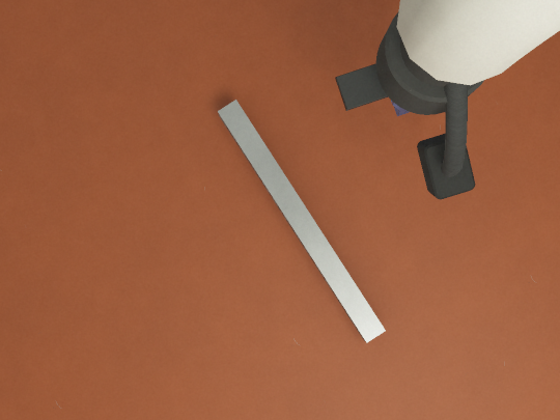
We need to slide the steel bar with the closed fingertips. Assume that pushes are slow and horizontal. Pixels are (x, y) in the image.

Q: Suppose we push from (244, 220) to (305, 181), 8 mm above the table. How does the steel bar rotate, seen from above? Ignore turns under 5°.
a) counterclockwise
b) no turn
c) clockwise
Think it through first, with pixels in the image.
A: In the image, it goes mostly right.
The center of mass is at (300, 221).
The push's line passes above the center of mass.
Pushing right, above the center of mass, turns it clockwise.
Answer: c
